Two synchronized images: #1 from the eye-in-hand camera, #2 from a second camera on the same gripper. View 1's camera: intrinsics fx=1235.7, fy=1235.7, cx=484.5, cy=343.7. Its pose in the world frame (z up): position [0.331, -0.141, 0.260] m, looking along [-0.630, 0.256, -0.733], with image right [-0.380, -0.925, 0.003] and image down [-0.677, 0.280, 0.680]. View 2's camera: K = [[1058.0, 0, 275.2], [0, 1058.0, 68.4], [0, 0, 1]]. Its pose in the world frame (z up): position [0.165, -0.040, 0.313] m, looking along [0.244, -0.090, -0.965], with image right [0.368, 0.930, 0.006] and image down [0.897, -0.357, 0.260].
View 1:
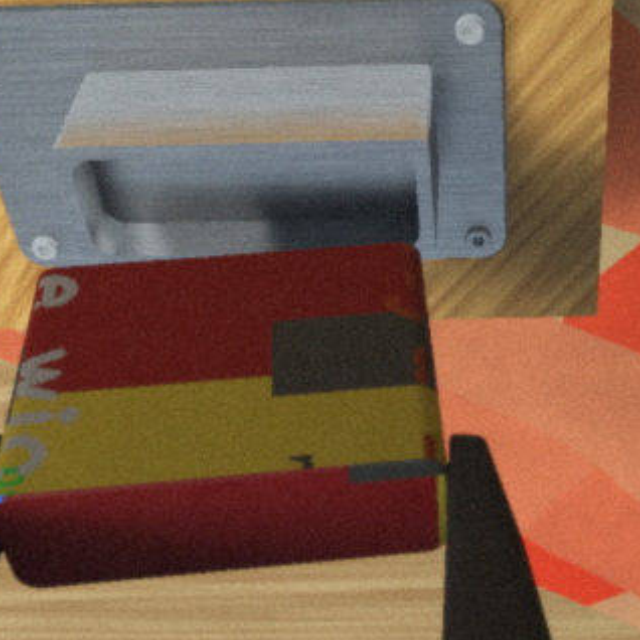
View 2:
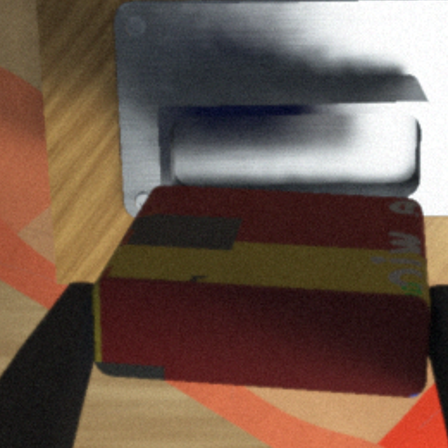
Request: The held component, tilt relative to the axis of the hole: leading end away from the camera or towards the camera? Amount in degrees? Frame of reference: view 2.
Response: Away, 1°
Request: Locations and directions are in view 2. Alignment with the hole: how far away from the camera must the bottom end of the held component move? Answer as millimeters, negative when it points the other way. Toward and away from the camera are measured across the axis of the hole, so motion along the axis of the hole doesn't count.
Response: -5
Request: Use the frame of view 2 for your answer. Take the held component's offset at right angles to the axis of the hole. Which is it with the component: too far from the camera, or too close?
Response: Too far from the camera, 5 mm.
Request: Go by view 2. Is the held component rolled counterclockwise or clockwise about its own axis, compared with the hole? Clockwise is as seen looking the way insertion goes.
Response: Clockwise
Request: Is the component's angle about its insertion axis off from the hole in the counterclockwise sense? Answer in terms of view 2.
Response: No.
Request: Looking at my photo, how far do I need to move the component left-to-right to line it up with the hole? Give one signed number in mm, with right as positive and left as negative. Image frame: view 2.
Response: +3 mm
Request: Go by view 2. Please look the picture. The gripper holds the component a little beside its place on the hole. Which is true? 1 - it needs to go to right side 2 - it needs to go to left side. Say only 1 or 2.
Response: 1
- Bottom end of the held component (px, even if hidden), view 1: (237, 300)
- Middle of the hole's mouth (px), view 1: (249, 206)
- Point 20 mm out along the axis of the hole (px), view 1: (230, 289)
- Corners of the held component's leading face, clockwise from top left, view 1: (37, 269), (417, 241), (421, 329), (65, 357)
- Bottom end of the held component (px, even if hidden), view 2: (284, 232)
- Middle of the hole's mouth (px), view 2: (296, 157)
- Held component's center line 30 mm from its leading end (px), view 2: (265, 308)
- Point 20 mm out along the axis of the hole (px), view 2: (298, 193)
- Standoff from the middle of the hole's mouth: 28 mm
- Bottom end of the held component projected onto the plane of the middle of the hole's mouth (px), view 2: (282, 178)
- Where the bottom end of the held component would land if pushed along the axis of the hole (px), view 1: (263, 181)
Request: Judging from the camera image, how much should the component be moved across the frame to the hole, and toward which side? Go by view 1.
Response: 1 mm toward the left
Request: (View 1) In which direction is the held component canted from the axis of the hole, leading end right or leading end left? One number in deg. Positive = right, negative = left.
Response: -6
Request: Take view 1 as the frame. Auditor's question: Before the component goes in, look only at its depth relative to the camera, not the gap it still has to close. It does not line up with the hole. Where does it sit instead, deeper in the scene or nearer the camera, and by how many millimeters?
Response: Nearer the camera, 5 mm
